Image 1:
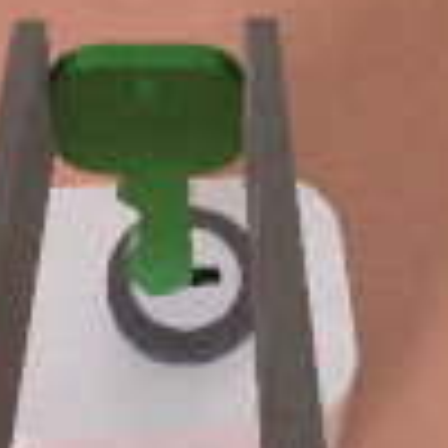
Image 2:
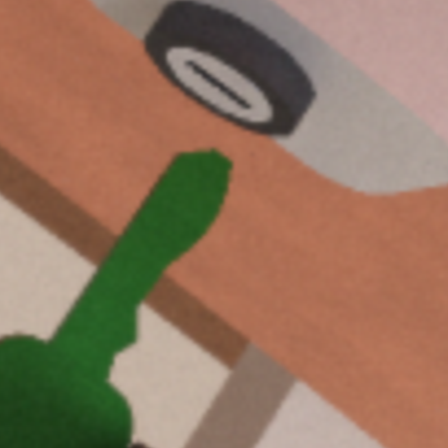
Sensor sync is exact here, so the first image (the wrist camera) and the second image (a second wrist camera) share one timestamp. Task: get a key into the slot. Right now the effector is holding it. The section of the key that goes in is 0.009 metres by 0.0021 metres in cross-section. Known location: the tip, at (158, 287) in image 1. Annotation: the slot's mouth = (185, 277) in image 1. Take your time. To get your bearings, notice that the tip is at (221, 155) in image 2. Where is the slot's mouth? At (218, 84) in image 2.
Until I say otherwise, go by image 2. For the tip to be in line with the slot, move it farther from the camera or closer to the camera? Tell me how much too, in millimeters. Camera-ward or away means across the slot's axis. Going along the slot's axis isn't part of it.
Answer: 4.2 mm farther
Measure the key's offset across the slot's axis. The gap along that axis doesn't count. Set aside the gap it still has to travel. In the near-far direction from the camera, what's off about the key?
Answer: It's too near the camera.
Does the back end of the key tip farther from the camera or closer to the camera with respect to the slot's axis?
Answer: farther
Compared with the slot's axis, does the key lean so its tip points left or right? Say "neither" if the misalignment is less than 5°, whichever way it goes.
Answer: neither
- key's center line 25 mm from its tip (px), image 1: (152, 186)
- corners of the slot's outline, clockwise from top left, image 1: (149, 270), (220, 265), (221, 284), (150, 288)
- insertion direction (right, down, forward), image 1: [0.00, 0.55, 0.83]
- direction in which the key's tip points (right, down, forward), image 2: [0.56, -0.83, 0.02]
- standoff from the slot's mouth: 8.8 mm
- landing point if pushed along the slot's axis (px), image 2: (259, 97)
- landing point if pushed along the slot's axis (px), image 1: (159, 314)
